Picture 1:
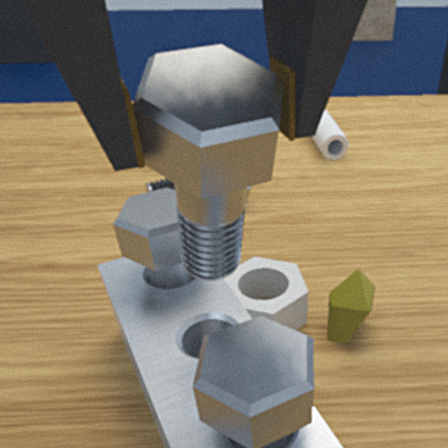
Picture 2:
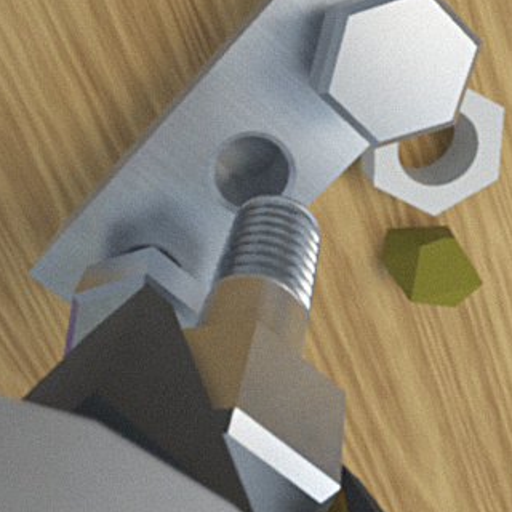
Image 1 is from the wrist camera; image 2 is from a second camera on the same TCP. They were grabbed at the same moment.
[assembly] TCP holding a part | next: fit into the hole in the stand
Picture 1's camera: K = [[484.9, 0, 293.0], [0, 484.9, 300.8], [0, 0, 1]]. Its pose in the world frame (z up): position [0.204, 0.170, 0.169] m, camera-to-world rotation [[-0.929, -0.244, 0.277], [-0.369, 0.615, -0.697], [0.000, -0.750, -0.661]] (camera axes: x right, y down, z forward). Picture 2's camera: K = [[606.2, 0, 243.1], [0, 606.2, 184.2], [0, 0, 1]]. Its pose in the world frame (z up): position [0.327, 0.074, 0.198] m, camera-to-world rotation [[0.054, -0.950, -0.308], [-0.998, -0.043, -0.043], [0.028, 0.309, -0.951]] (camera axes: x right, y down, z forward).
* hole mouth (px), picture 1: (209, 334)
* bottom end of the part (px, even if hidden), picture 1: (210, 257)
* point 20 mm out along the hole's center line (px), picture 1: (202, 293)
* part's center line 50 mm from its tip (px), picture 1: (211, 133)
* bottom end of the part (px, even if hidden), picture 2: (276, 230)
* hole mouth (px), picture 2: (251, 175)
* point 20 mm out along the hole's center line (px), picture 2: (255, 199)
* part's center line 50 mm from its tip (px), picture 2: (227, 420)
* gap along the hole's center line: 32.9 mm
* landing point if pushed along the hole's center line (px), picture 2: (267, 184)
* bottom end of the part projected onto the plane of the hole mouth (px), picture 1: (220, 329)
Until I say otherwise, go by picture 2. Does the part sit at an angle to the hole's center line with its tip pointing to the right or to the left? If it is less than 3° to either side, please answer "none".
right
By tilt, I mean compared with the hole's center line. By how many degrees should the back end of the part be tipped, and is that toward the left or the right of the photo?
15°, toward the right.
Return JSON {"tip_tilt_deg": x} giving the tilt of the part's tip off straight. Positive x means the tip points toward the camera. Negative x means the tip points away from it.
{"tip_tilt_deg": 11}
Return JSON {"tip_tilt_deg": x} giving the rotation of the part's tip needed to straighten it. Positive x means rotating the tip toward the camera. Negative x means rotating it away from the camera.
{"tip_tilt_deg": -11}
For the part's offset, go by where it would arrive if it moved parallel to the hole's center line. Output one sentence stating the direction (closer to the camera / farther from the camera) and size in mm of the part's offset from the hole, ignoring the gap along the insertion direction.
The part is 3.4 mm farther from the camera.
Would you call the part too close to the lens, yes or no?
No
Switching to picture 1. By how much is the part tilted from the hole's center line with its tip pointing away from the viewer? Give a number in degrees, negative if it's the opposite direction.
18
